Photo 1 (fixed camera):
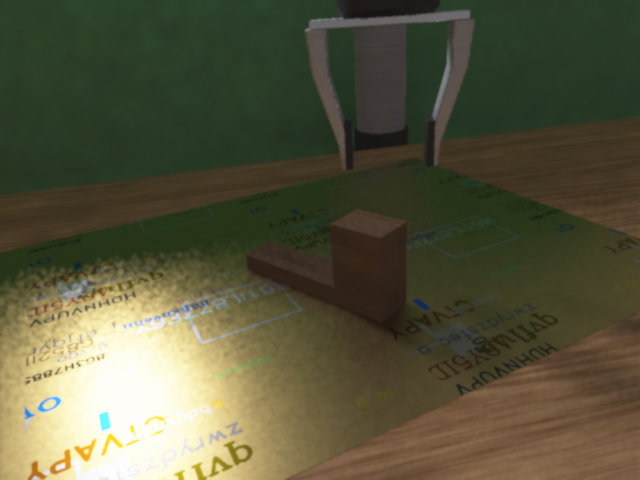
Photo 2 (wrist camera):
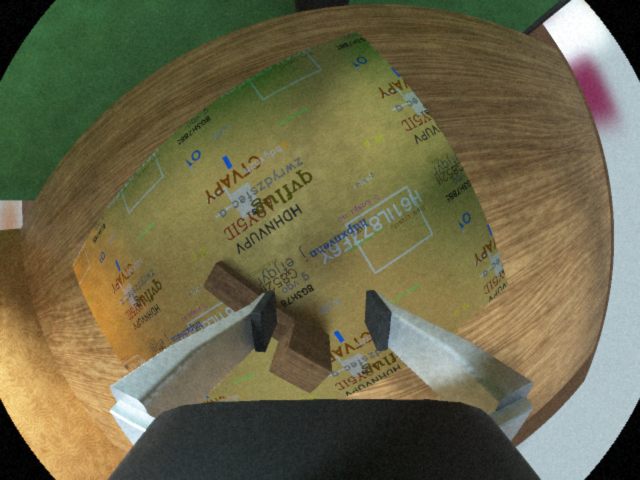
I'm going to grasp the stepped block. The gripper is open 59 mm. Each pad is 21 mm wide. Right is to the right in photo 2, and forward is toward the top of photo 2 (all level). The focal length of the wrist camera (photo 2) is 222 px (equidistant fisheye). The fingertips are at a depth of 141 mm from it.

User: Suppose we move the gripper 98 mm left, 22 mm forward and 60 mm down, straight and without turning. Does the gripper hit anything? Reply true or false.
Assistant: false

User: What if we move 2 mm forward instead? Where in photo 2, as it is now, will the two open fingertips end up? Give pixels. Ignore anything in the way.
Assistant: (276, 304) and (365, 303)

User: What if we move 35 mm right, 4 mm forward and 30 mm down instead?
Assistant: (327, 289) and (399, 286)

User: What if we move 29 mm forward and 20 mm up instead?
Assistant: (266, 272) and (374, 270)

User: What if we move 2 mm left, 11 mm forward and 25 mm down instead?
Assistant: (278, 281) and (356, 281)
